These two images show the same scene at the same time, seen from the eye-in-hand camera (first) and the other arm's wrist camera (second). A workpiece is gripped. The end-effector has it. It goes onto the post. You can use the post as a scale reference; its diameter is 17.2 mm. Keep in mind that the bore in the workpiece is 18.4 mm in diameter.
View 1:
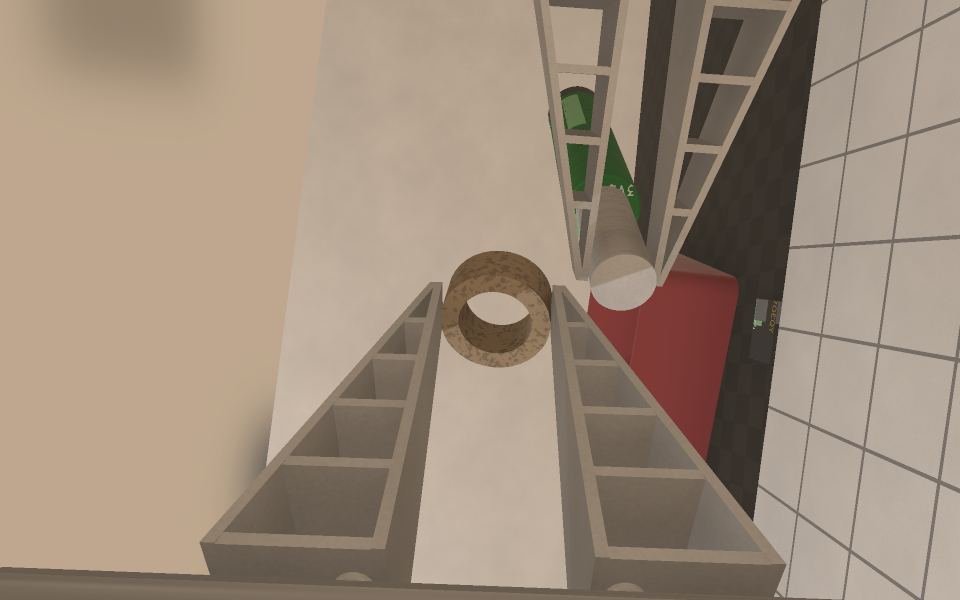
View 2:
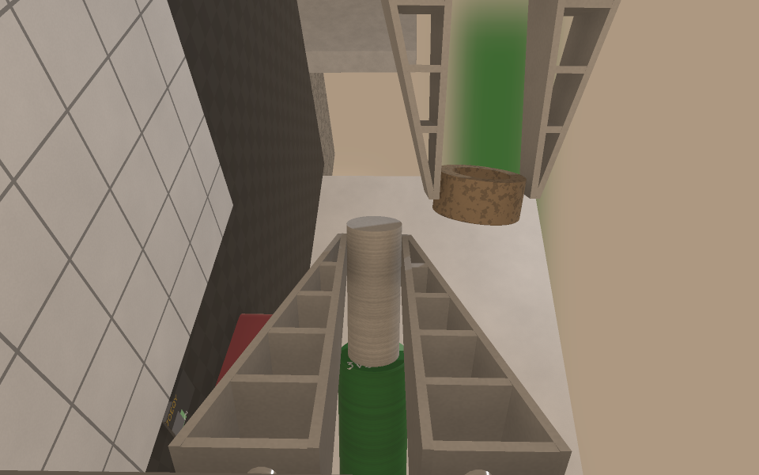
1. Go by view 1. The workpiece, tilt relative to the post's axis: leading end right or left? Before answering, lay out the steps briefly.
Leading end at (499, 296)
10 mm back along its center line: (496, 316)
If it were straight, that would be at (499, 317)
The difference has a component of 3.3 px left
At about 3.95 px/mm, that's 3.3 / 3.95 = 0.8 mm
Its back end leans asin(0.8 / 10) = 5° that way, so its leading end points right
So: right
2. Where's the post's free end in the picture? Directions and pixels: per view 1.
(623, 283)
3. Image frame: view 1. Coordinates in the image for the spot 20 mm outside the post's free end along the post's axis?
(635, 326)
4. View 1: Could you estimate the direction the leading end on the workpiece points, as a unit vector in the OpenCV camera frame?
[0.12, -0.53, 0.84]
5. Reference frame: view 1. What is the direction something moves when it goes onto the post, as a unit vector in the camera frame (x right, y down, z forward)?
[0.04, -0.53, 0.85]
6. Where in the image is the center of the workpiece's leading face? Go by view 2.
(475, 213)
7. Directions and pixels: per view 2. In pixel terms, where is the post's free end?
(374, 223)
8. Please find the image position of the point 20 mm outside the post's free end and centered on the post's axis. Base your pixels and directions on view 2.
(374, 159)
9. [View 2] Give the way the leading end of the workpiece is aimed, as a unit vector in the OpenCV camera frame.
[-0.09, 0.95, 0.30]
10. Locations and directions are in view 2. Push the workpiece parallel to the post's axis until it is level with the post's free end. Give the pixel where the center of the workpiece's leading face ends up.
(474, 219)
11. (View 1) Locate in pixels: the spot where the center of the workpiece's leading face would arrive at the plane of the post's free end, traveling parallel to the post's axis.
(499, 292)
